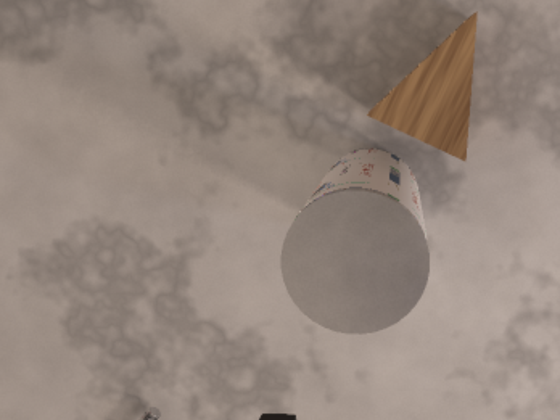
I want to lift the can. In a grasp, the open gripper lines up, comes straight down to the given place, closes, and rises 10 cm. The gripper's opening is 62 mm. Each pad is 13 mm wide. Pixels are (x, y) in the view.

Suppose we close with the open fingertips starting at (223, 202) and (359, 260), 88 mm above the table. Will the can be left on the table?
Yes.
